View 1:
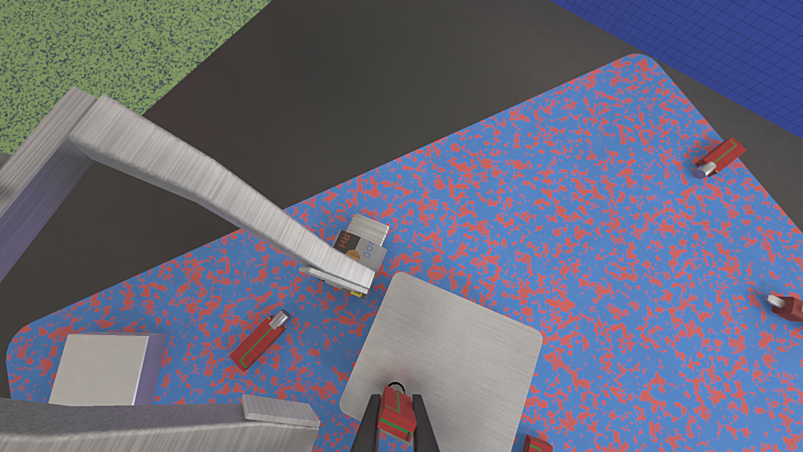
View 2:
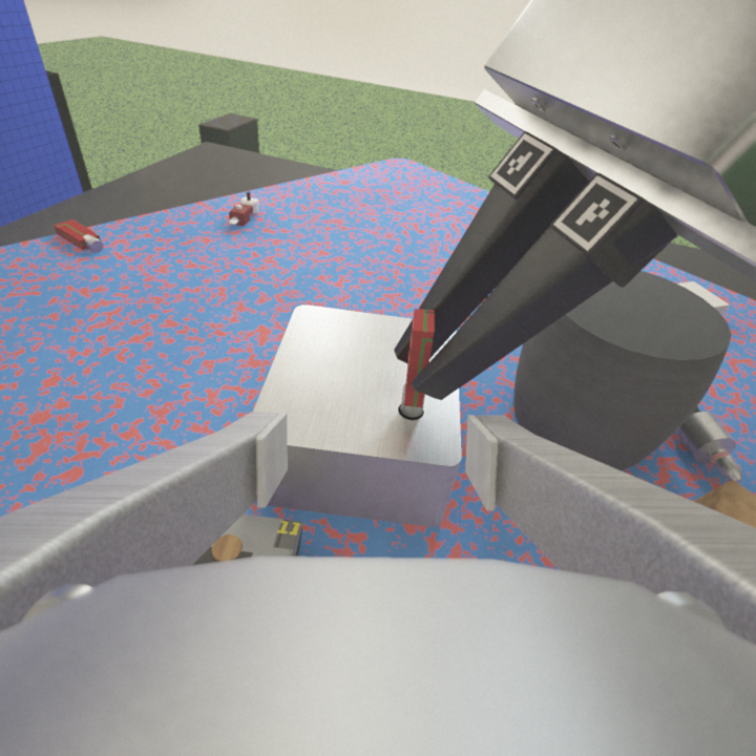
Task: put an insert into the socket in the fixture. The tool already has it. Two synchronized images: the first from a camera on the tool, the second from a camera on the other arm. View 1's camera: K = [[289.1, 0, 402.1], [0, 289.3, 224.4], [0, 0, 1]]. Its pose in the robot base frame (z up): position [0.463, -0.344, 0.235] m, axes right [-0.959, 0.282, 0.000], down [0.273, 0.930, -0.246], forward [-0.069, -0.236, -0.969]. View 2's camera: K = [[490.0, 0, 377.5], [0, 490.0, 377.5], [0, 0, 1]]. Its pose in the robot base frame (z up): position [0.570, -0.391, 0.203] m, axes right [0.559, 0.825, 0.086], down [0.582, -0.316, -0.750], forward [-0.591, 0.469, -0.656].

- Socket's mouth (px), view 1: (395, 392)
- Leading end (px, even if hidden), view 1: (395, 393)
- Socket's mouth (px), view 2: (410, 410)
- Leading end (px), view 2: (411, 410)
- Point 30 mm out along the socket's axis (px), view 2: (423, 344)
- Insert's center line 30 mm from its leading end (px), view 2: (420, 342)
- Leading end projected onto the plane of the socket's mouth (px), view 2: (411, 410)
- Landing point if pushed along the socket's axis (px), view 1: (395, 393)
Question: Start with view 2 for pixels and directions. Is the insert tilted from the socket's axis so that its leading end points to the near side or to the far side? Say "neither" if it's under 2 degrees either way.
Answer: neither
